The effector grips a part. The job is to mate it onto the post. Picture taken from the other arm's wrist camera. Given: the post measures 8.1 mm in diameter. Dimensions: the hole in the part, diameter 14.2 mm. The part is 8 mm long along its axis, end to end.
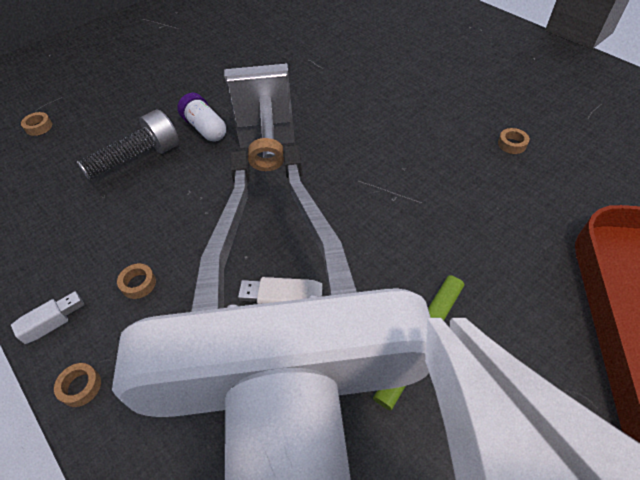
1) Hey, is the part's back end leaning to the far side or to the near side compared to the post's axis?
far side

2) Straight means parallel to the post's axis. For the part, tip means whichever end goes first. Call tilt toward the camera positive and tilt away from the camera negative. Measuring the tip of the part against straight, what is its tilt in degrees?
+5.7°

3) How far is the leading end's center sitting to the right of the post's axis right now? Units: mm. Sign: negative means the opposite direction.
-1.9

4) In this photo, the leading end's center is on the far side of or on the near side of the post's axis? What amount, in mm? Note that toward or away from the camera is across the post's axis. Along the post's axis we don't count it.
near side, 11.1 mm

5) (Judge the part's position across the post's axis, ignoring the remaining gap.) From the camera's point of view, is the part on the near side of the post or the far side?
The near side.

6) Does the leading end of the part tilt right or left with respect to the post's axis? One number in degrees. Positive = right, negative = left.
2.1

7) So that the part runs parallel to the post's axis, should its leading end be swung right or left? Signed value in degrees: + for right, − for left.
-2.1
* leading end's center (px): x=266, y=150
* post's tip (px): x=269, y=158
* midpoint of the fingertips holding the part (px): x=266, y=156
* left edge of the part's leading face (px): x=248, y=150
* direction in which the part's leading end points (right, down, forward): [-0.08, -0.85, 0.52]
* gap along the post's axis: 4.6 mm
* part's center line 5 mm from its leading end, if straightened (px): x=266, y=155
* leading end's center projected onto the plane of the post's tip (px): x=265, y=145
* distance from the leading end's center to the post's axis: 11.2 mm
